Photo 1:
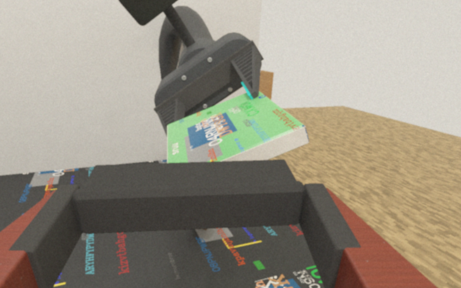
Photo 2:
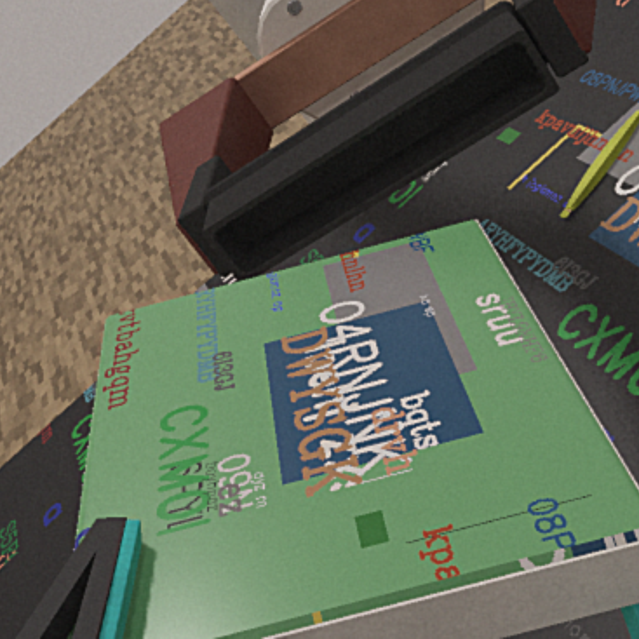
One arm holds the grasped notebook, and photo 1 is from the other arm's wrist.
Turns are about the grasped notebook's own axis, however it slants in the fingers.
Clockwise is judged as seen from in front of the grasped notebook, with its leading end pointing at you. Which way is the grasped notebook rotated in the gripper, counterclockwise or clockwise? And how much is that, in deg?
clockwise, 13.7°
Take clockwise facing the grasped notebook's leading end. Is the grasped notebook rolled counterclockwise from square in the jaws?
no
